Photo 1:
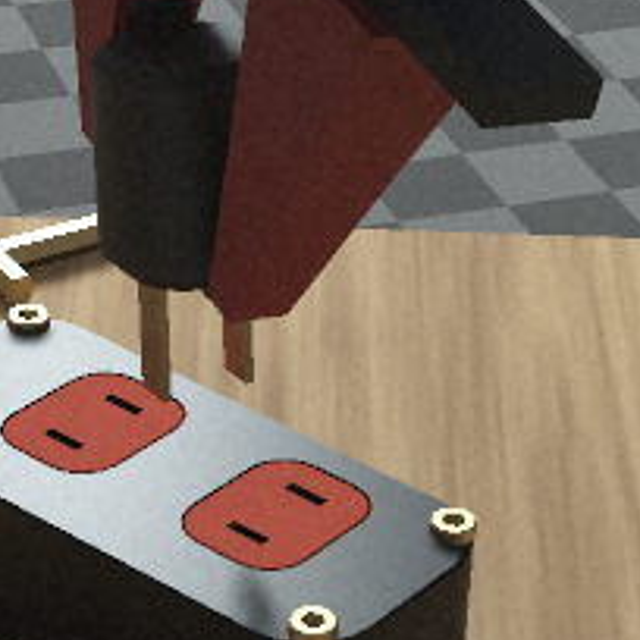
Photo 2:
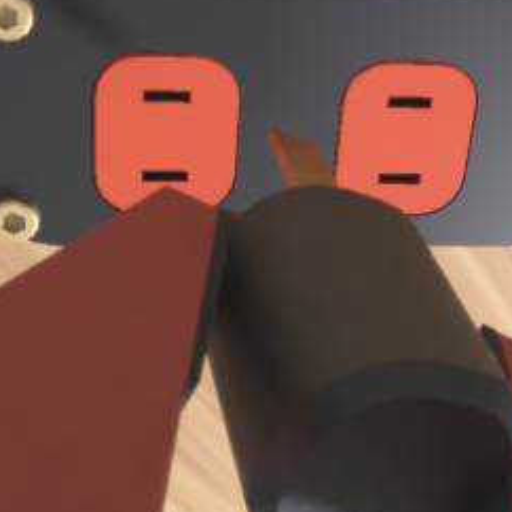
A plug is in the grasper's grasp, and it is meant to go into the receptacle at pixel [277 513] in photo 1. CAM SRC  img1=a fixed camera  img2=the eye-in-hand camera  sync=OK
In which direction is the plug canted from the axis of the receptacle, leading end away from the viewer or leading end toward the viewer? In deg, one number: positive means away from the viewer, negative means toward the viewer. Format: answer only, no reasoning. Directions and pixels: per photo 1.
-9
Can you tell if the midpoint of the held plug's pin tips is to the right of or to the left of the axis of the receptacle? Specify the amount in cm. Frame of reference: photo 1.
1.2 cm left
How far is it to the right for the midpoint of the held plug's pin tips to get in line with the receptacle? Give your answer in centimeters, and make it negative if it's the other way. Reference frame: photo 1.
1.2
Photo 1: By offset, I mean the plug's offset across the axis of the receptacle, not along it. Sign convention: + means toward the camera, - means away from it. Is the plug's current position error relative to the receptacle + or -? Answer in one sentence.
The error is -.
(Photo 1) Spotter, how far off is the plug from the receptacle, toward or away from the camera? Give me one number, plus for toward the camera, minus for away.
-6 mm
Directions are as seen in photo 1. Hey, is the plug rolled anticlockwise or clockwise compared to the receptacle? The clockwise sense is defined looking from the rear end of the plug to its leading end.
Clockwise
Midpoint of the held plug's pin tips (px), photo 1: (198, 385)
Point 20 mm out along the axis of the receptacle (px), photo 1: (281, 394)
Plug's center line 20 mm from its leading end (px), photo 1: (193, 252)
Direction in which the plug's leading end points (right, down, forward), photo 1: [-0.01, 0.93, 0.37]
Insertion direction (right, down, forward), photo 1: [-0.07, 0.86, 0.50]
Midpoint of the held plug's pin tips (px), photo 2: (268, 178)
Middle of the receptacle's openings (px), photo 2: (166, 137)
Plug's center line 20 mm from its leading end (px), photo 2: (309, 275)
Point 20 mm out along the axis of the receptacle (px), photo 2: (167, 207)
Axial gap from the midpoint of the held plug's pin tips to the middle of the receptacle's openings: 1.7 cm
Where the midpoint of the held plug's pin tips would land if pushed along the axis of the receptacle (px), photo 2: (257, 122)
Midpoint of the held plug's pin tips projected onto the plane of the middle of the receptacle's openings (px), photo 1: (196, 486)
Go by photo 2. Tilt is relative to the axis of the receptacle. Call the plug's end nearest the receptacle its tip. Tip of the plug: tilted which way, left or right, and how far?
7° to the left
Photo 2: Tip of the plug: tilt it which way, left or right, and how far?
7° to the right
